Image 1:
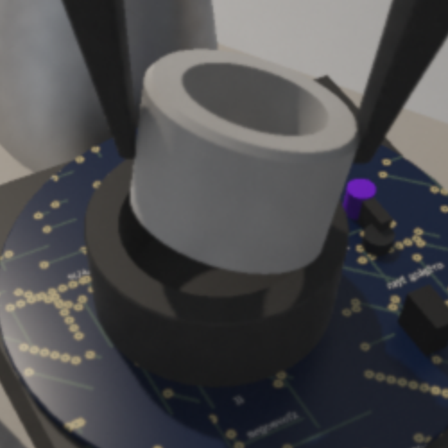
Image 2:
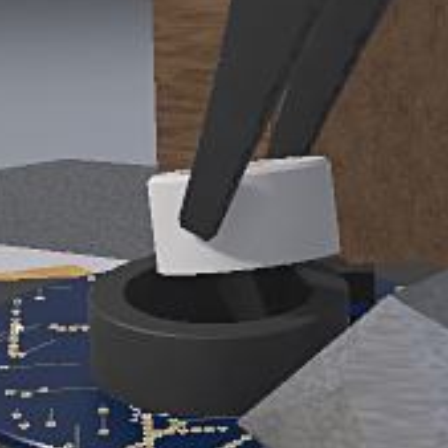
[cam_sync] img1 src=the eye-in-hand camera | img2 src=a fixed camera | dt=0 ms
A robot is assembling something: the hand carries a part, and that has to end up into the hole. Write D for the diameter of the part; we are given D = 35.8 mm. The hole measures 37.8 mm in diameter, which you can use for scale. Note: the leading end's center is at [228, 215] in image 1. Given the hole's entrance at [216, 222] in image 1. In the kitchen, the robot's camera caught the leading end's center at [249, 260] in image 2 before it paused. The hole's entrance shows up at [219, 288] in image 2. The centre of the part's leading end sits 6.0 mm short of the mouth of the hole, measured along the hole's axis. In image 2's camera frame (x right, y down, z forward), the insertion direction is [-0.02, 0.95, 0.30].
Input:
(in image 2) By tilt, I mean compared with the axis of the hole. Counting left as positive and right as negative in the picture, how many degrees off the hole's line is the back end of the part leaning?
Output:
6°
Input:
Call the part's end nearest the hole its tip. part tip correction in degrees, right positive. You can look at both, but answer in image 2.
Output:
-6
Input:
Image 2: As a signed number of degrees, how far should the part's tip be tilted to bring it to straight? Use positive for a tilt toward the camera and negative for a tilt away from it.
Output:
-14°
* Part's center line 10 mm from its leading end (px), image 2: [243, 209]
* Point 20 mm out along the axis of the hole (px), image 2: [217, 191]
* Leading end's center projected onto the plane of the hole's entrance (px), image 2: [250, 289]
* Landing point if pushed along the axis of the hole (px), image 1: [227, 244]
